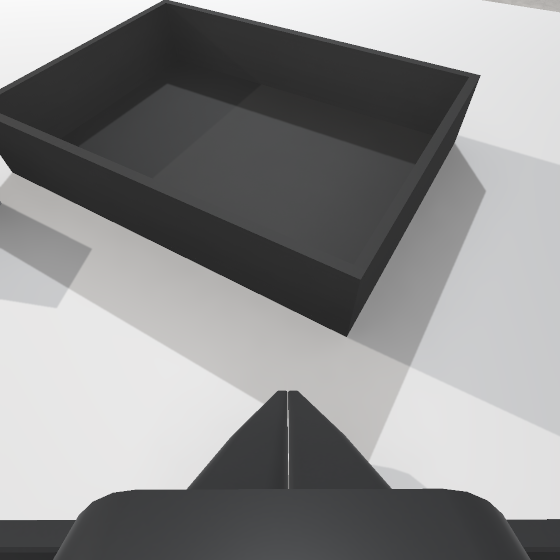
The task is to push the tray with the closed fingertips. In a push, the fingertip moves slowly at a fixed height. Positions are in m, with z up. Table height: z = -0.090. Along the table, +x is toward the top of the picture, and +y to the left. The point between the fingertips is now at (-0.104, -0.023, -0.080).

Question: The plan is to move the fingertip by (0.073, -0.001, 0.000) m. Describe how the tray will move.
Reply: It slides, and turns counterclockwise by about 10° (seen from above).

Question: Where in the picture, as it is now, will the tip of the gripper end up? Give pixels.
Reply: (287, 229)

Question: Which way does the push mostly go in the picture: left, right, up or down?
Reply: up

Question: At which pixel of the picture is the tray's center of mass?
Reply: (235, 139)

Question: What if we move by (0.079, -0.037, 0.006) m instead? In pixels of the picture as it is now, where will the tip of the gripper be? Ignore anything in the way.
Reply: (380, 207)

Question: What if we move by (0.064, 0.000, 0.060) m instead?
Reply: (284, 98)

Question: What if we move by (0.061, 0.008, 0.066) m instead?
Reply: (250, 82)

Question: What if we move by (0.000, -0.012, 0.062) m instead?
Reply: (356, 296)

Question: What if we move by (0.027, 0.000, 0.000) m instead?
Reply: (287, 332)
